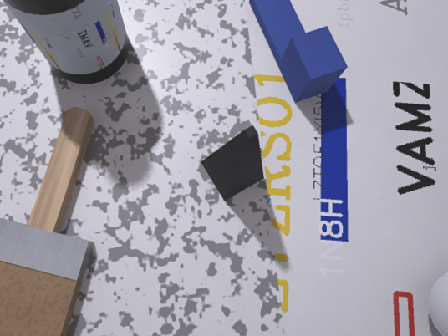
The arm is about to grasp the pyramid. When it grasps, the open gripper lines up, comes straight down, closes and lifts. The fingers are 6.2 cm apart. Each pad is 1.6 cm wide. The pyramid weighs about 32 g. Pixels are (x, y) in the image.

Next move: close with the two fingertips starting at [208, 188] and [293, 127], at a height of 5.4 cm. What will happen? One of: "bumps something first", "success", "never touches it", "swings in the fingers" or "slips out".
success
